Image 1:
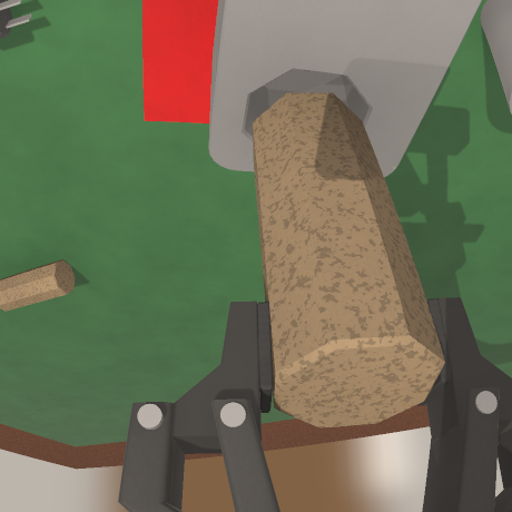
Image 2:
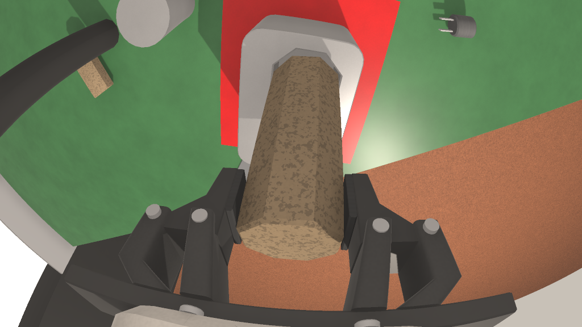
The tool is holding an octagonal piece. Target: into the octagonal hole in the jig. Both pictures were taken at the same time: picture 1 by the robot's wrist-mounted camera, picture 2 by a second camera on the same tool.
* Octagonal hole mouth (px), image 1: (306, 119)
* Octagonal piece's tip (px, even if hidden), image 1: (306, 137)
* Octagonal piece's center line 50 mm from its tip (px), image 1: (331, 252)
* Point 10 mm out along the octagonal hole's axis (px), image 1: (309, 141)
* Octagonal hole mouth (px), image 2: (305, 82)
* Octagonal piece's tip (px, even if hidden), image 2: (305, 82)
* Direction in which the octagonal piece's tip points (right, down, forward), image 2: [0.09, -0.79, 0.60]
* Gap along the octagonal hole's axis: 5.5 mm
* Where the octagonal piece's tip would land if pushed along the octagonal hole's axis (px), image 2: (306, 78)
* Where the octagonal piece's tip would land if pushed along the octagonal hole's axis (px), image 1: (304, 125)

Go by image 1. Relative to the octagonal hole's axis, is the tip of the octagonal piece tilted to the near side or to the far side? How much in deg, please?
Far side, 12°

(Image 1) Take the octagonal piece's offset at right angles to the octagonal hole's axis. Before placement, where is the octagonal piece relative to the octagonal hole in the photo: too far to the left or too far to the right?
It's too far to the left.

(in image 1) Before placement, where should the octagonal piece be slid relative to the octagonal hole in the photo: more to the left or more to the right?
It should be slid more to the right.

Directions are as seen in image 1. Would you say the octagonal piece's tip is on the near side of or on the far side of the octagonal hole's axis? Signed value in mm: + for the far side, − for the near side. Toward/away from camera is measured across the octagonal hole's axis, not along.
2.7

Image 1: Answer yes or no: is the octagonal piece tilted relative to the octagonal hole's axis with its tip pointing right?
No

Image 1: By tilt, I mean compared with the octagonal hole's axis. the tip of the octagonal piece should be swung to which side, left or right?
right
